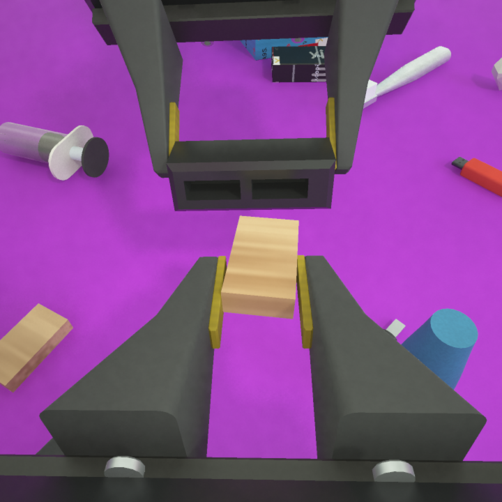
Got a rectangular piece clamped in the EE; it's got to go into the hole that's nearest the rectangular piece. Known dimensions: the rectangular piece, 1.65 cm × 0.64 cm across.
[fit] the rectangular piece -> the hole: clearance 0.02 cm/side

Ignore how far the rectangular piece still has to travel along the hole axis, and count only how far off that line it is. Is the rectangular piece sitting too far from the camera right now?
Yes
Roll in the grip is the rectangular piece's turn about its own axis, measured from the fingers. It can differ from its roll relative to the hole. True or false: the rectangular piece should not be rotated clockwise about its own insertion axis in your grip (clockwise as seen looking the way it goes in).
True
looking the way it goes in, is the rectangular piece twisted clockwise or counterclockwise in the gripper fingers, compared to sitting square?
clockwise
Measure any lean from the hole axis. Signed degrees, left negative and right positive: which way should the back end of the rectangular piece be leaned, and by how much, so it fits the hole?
+5°
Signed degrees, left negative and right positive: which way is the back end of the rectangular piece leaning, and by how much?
-5°
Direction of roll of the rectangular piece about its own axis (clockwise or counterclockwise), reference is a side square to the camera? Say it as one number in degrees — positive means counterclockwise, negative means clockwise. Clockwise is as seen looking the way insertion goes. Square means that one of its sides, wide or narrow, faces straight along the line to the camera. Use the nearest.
4
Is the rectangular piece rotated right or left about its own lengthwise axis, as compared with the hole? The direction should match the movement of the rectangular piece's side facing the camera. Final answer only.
right
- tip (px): [268, 227]
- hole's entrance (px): [279, 189]
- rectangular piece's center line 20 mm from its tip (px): [261, 274]
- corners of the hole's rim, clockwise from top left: [251, 179], [308, 178], [307, 198], [252, 199]
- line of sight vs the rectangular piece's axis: 36°
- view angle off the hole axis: 30°
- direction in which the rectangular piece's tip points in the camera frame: [0.12, -0.61, 0.78]
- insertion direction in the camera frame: [0.03, -0.61, 0.79]
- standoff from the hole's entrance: 13 mm
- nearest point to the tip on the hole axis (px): [281, 212]
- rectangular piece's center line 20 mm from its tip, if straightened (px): [269, 275]
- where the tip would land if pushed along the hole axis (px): [268, 203]
